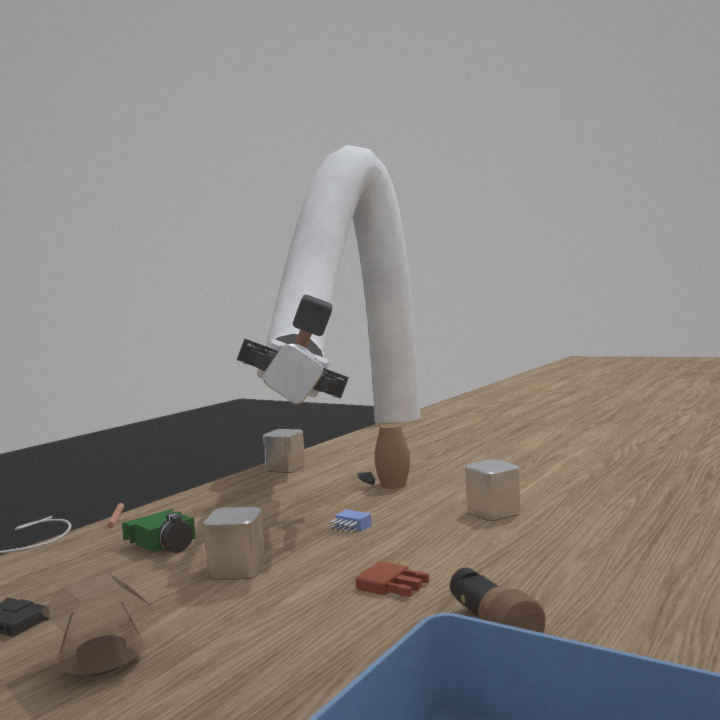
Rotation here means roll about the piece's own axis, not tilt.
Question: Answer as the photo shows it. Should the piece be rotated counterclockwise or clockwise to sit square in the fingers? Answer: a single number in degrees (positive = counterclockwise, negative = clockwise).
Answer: 14.1
